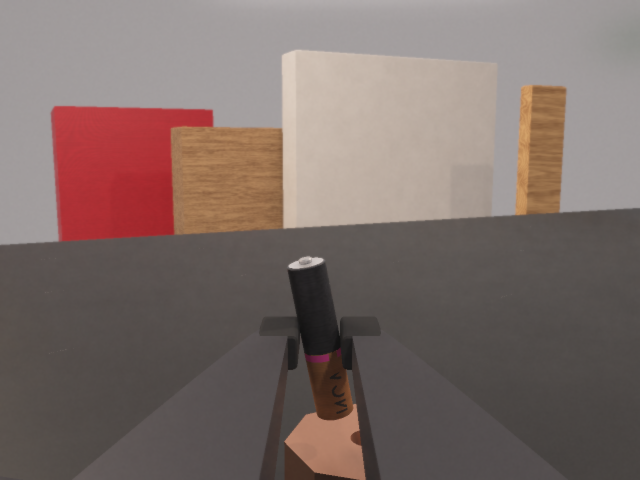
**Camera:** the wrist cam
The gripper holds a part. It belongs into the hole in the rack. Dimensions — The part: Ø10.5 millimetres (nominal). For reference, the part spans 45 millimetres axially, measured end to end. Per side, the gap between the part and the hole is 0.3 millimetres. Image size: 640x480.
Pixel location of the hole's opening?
[369, 438]
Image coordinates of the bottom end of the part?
[335, 411]
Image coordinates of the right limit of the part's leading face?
[352, 409]
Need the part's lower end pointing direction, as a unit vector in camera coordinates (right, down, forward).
[0.18, 0.96, 0.21]
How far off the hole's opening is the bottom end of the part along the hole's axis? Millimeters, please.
9.7 mm
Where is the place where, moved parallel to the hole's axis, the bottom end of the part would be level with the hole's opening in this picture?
[335, 444]
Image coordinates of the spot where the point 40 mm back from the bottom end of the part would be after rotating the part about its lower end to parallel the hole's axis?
[335, 272]
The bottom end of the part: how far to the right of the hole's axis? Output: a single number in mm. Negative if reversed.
-9.8
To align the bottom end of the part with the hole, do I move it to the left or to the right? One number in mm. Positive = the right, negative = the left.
9.8
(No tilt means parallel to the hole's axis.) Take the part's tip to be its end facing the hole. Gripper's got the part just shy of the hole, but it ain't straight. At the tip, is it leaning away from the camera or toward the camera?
Away
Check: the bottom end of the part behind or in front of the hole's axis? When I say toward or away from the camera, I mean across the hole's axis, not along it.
in front
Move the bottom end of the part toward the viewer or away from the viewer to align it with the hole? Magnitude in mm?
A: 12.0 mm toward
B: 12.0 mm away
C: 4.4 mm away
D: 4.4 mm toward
C
